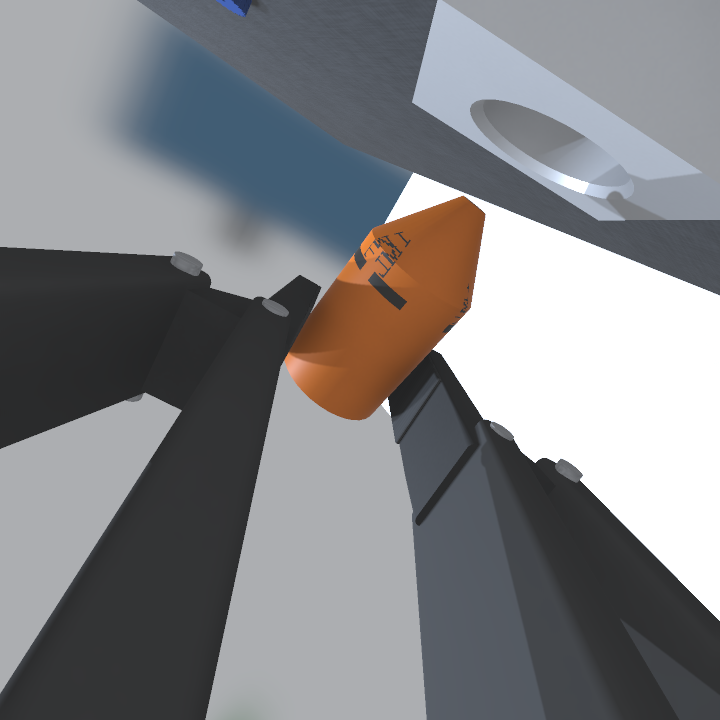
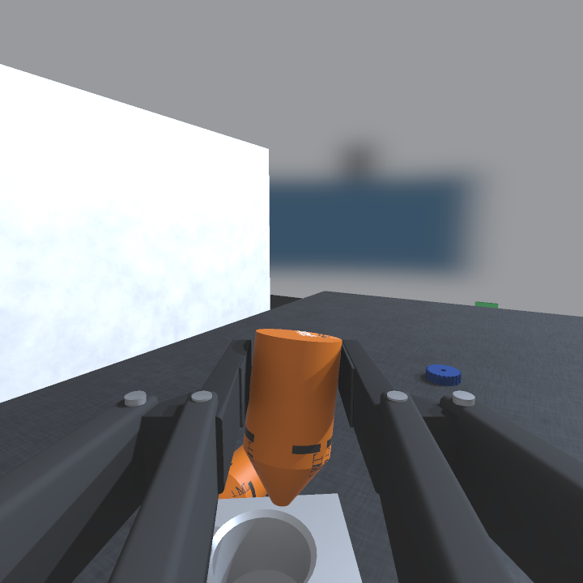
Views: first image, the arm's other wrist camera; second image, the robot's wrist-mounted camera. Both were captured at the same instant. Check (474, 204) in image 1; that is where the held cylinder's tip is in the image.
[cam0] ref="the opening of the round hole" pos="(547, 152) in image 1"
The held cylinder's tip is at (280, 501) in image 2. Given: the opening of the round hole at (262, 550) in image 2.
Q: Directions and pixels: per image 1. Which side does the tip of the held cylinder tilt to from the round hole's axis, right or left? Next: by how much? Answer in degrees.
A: 8.7 deg right

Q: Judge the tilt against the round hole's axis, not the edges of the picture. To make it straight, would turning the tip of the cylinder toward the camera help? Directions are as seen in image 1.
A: No

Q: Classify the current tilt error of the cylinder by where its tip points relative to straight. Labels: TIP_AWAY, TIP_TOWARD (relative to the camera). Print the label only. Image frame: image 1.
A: TIP_TOWARD

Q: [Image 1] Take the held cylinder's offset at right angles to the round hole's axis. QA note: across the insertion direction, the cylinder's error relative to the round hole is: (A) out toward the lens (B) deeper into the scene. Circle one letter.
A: B

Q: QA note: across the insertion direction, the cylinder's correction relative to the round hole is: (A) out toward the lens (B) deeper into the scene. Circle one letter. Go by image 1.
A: A
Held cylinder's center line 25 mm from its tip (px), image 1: (406, 286)
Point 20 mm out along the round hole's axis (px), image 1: (493, 236)
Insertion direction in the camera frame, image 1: [0.50, -0.83, -0.27]
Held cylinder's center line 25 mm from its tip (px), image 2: (288, 430)
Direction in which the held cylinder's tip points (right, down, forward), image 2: [-0.11, 0.99, -0.03]
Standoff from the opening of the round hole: 16 mm
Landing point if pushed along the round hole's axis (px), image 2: (281, 540)
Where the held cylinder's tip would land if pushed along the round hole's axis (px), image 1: (515, 139)

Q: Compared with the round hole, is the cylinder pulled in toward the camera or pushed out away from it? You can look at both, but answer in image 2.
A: Pushed out

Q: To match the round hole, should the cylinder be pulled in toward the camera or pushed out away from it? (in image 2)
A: Pulled in
